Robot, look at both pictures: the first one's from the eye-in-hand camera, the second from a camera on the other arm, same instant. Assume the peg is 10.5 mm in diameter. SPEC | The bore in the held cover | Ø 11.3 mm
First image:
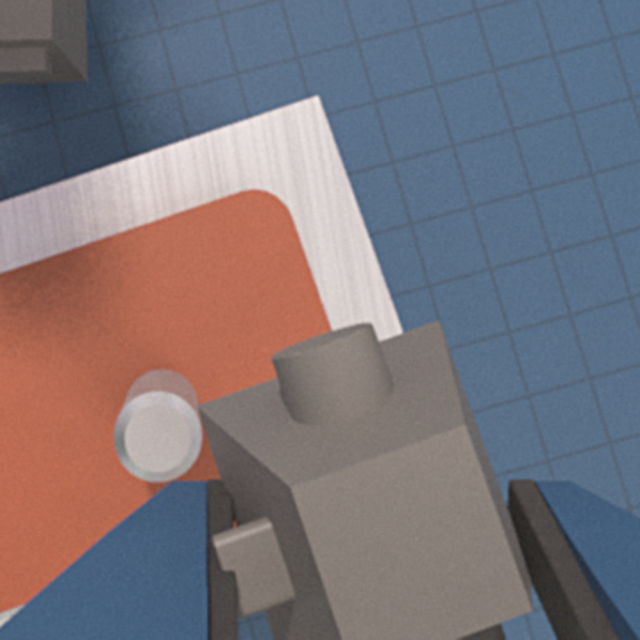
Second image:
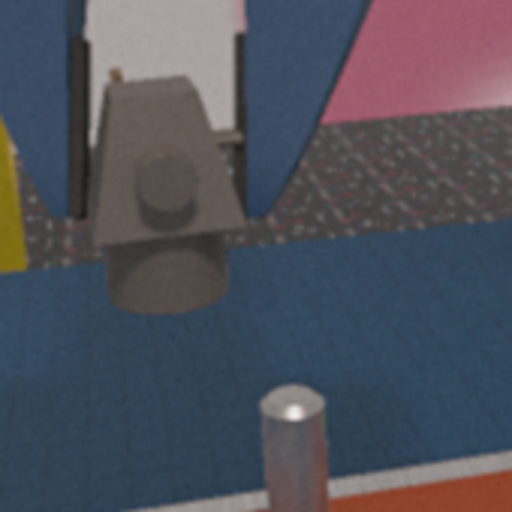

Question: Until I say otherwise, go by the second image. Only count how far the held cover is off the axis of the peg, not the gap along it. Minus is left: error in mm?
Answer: -18.8 mm
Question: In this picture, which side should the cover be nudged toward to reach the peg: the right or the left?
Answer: It should be nudged toward the right.
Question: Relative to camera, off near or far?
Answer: Far
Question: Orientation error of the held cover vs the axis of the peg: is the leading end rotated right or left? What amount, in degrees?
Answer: 0 degrees
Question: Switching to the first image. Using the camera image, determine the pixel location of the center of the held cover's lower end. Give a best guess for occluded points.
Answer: x=341, y=464
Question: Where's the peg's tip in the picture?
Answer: x=157, y=438
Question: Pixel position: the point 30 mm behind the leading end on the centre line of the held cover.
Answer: x=398, y=534
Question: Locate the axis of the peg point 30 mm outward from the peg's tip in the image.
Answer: x=150, y=488
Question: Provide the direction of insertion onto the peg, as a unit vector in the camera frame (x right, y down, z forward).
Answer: [-0.02, 0.14, 0.99]
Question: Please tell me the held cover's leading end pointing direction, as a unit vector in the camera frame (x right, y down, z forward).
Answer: [-0.02, 0.14, 0.99]
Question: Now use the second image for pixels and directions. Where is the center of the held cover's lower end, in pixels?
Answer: x=169, y=292
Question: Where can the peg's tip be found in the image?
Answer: x=291, y=396
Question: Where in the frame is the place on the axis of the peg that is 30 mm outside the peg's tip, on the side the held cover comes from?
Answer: x=280, y=223
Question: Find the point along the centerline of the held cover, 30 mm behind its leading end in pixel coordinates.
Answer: x=152, y=113
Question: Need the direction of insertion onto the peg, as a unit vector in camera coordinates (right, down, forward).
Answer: [0.07, 0.97, 0.25]
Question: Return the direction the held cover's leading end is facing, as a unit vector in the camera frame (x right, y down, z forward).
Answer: [0.07, 0.97, 0.25]
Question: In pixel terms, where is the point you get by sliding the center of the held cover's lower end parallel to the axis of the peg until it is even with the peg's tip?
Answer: x=178, y=396
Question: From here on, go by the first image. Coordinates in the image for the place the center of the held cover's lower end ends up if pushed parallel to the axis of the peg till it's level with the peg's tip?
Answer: x=318, y=436
